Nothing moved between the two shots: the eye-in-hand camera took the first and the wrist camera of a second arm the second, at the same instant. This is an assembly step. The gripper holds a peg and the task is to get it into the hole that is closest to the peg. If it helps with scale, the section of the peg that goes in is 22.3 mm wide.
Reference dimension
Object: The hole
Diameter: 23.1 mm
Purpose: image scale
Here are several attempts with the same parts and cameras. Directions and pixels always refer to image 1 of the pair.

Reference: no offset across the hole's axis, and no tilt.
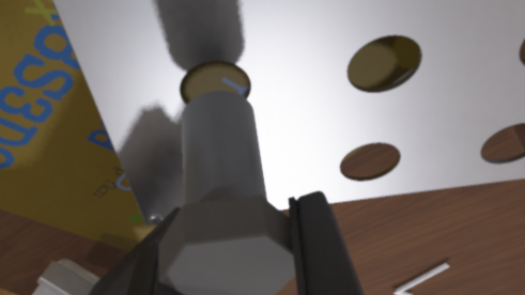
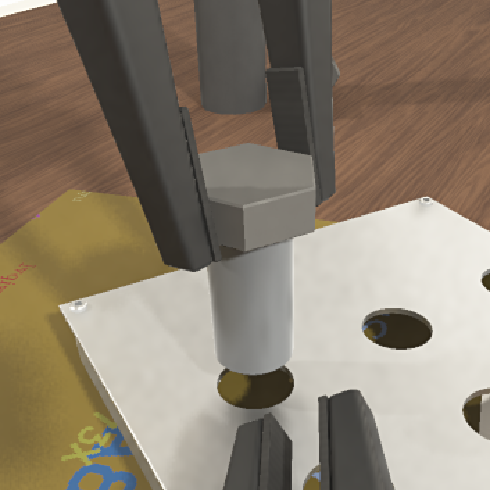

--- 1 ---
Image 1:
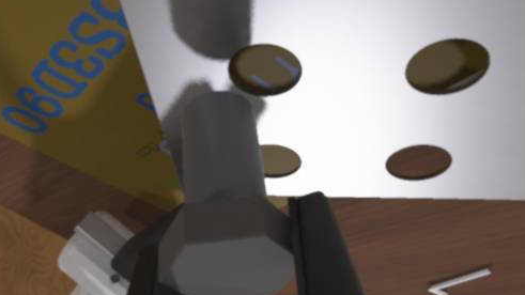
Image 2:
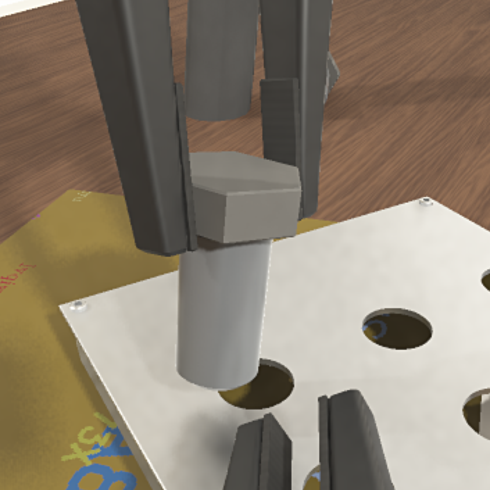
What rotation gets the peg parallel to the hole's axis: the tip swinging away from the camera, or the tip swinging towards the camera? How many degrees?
towards, 5.3°
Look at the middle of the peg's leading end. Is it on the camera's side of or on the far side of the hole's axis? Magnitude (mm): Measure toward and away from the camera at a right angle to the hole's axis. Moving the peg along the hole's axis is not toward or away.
far side, 6.3 mm
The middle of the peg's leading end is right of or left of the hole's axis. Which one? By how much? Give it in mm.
left, 13.0 mm
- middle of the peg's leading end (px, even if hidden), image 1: [217, 113]
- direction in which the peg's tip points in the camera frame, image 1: [-0.06, -0.78, 0.62]

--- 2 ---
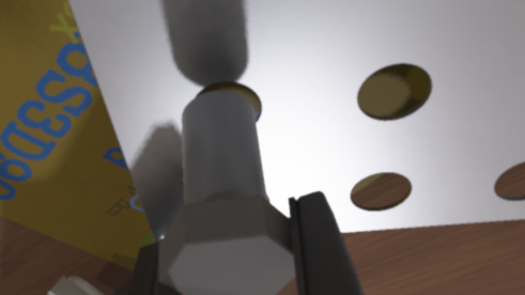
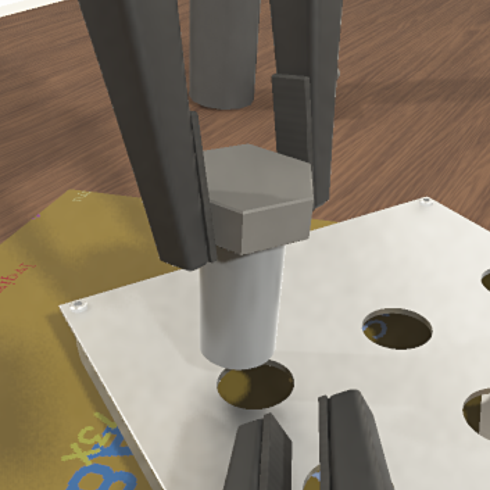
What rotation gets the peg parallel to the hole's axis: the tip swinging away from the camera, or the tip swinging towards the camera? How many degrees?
away, 4.2°
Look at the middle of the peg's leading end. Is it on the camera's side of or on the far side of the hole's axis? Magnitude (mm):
camera's side, 6.4 mm
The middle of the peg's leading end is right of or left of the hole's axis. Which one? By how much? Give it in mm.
left, 2.9 mm
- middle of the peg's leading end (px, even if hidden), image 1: [217, 113]
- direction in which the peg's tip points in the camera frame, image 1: [-0.06, -0.78, 0.62]

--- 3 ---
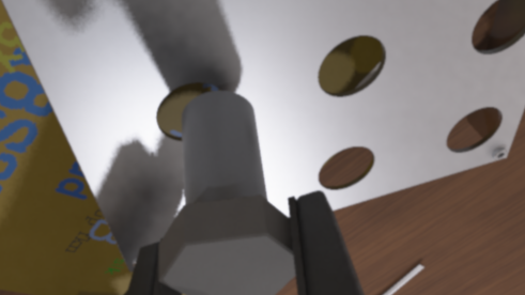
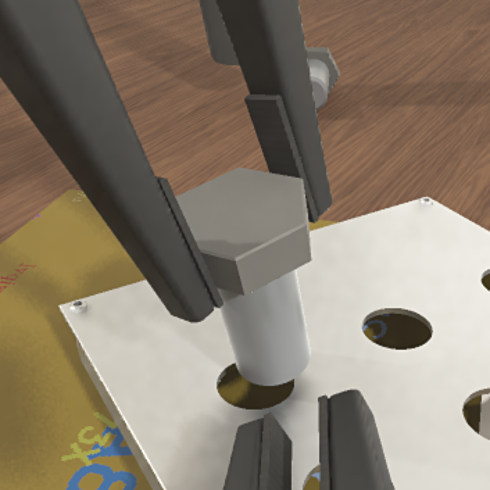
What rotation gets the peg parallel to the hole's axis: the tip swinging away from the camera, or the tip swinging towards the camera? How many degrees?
away, 2.4°
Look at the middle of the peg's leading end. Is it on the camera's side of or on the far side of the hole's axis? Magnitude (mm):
camera's side, 0.2 mm
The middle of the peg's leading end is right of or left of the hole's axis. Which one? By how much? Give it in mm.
right, 7.3 mm
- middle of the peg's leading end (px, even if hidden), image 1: [217, 113]
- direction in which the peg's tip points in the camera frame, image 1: [-0.06, -0.78, 0.62]

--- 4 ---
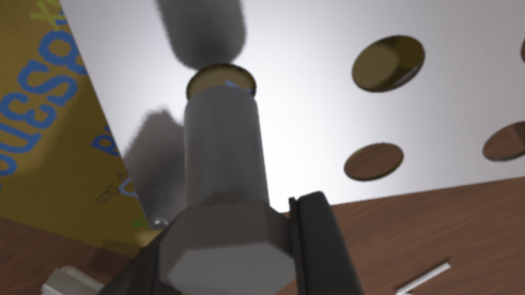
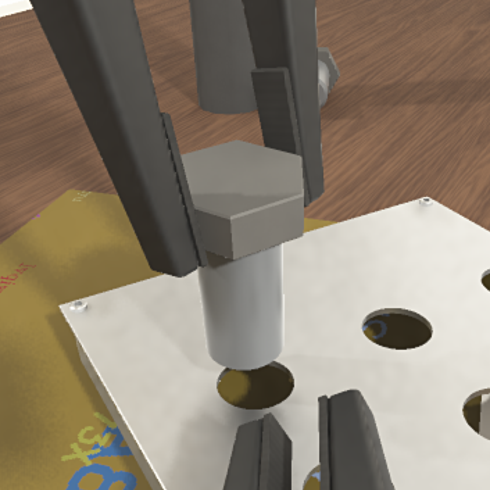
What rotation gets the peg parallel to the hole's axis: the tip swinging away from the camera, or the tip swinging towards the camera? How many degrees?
away, 4.4°
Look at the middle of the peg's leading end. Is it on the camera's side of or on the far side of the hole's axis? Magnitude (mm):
camera's side, 3.9 mm
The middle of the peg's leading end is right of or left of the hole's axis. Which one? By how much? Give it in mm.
left, 0.8 mm
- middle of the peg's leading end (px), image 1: [220, 106]
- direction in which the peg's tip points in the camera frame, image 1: [-0.05, -0.82, 0.57]

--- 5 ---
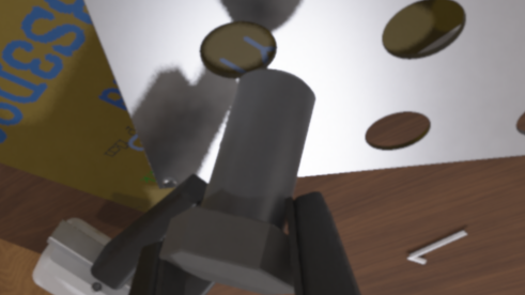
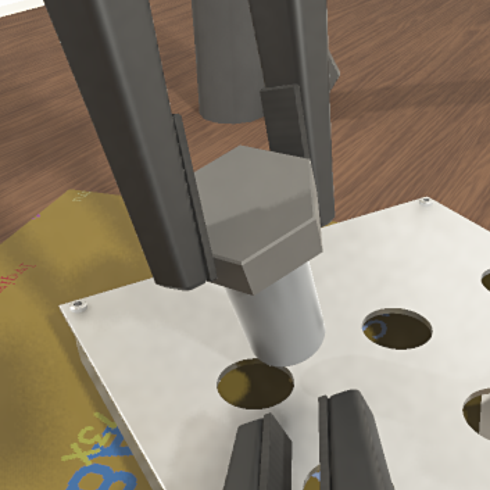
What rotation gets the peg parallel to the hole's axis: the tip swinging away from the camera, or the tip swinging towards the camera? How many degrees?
away, 10.7°
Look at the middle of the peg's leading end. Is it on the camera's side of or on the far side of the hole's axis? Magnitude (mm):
far side, 1.6 mm
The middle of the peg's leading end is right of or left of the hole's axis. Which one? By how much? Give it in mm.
right, 10.3 mm
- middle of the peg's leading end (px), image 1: [278, 86]
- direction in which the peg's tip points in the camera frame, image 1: [0.27, -0.91, 0.33]
